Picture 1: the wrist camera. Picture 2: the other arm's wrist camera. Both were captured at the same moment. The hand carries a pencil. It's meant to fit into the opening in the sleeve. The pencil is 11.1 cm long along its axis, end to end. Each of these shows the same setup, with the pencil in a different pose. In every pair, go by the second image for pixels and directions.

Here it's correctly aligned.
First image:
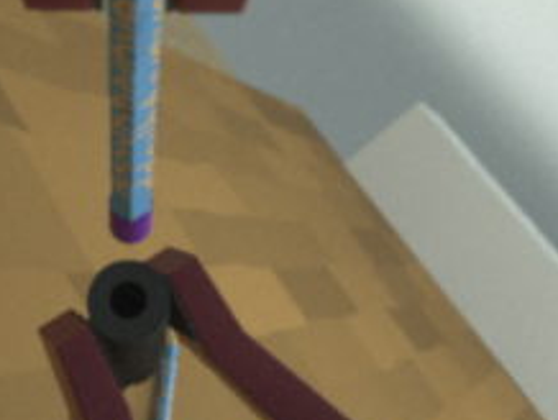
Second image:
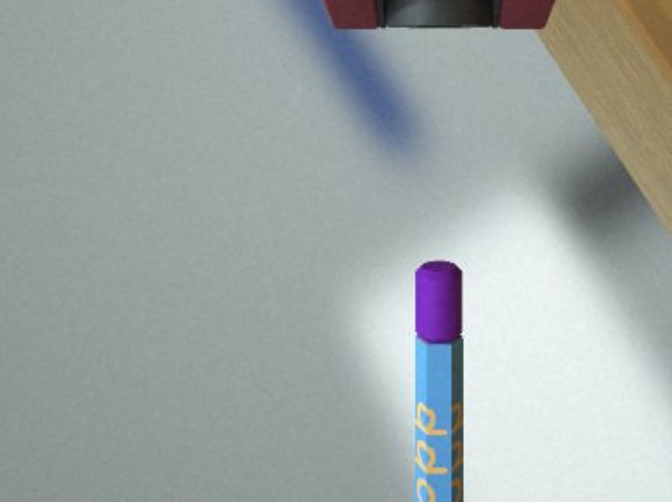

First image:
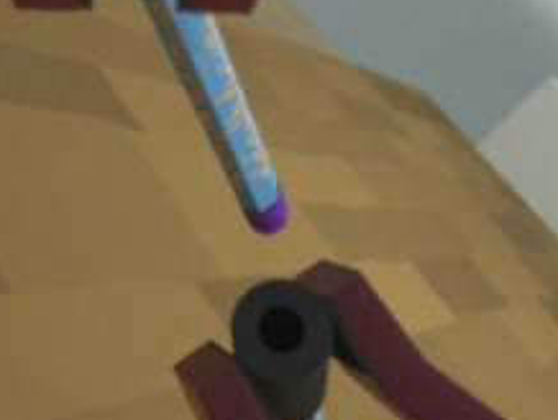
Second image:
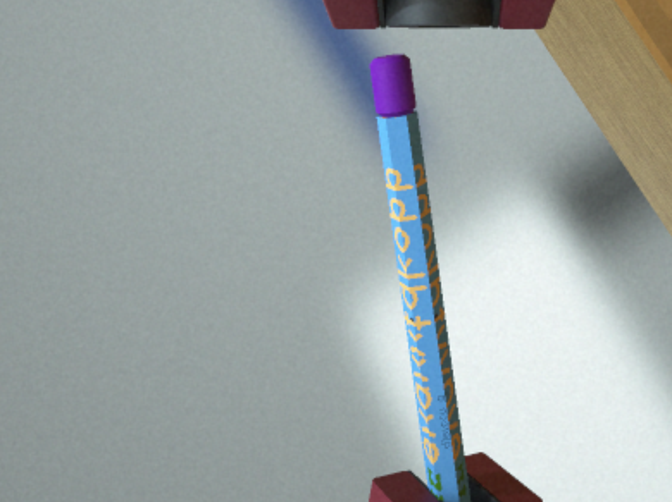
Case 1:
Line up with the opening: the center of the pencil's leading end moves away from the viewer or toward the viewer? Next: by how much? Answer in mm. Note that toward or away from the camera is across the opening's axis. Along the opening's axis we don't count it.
Toward, 16 mm

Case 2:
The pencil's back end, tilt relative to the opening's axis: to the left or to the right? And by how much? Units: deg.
Right, 8°

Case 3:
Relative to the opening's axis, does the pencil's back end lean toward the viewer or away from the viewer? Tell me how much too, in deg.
Away, 5°
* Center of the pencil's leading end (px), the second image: (389, 56)
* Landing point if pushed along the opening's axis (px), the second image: (389, 29)
